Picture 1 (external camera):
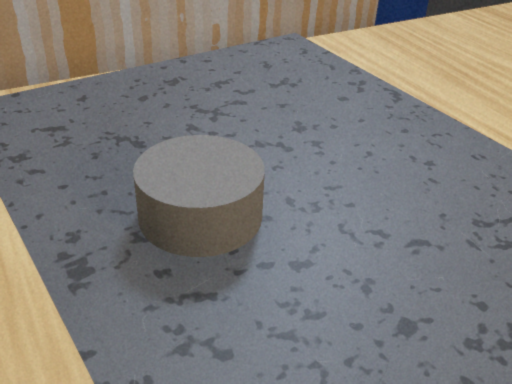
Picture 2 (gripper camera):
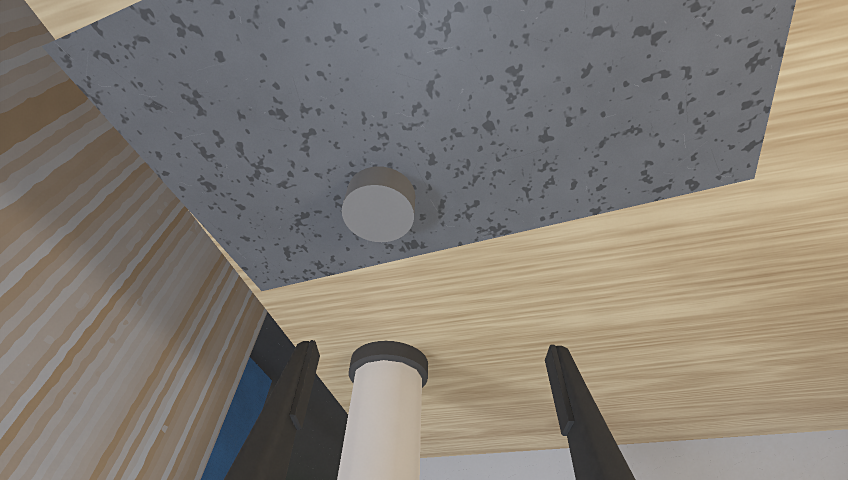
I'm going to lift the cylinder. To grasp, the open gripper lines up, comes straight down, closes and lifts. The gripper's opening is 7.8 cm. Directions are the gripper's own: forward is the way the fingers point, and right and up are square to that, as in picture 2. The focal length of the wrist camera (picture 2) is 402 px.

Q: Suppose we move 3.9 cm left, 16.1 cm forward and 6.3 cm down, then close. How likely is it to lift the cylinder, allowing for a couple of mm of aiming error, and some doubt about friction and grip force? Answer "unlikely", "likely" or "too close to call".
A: likely

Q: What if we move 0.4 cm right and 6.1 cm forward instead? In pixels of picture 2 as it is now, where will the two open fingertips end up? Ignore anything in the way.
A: (356, 232) and (528, 234)

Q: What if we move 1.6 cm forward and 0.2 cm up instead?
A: (326, 306) and (539, 310)

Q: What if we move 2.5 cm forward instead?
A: (332, 292) and (533, 295)

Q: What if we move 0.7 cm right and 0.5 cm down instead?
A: (341, 356) and (565, 360)

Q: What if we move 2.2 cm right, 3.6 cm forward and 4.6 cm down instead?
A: (396, 338) and (558, 341)

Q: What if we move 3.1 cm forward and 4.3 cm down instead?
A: (349, 343) and (515, 346)

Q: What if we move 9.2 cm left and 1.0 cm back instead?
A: (35, 368) and (269, 372)
